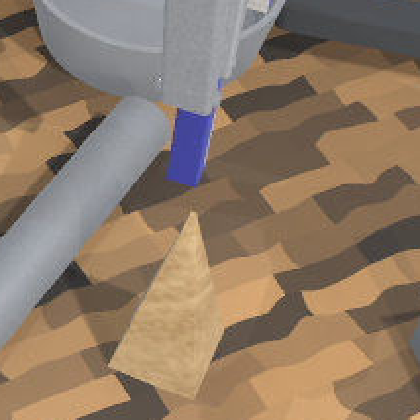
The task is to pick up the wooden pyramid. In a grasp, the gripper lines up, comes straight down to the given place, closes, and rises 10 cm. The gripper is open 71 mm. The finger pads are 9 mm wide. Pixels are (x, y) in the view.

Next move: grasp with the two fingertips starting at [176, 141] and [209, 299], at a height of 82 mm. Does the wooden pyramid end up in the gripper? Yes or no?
Yes
